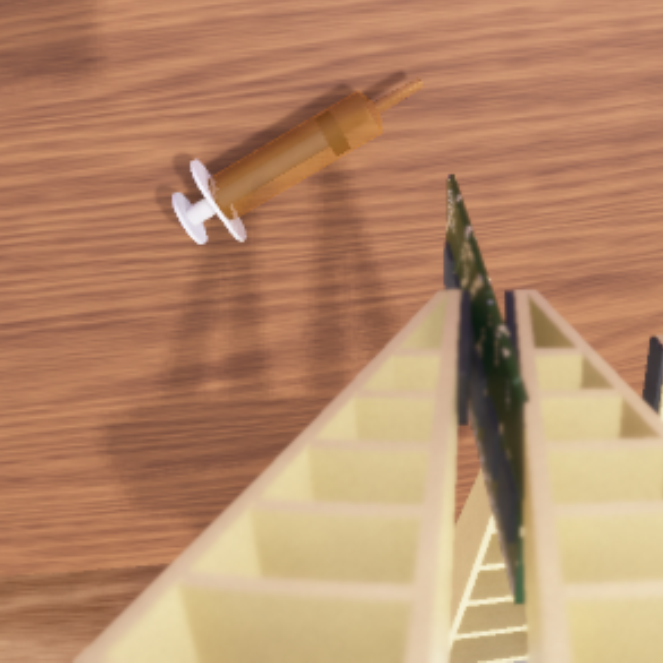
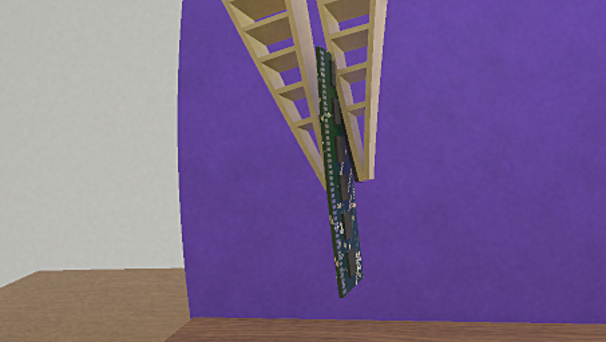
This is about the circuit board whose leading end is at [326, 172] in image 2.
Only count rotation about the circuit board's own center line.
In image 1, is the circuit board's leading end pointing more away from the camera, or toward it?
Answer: Away

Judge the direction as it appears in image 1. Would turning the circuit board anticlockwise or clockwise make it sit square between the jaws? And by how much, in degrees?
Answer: Clockwise, 8.8 deg
